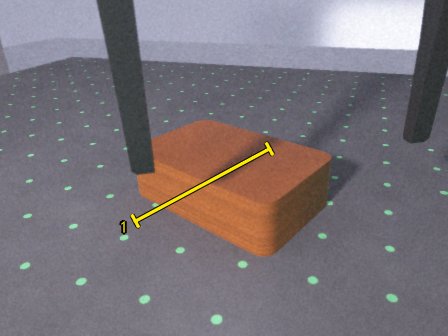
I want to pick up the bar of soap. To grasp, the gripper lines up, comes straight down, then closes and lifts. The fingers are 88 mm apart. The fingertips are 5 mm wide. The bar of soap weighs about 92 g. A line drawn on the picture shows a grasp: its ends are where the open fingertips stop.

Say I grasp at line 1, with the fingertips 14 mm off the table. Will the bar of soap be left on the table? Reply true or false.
false
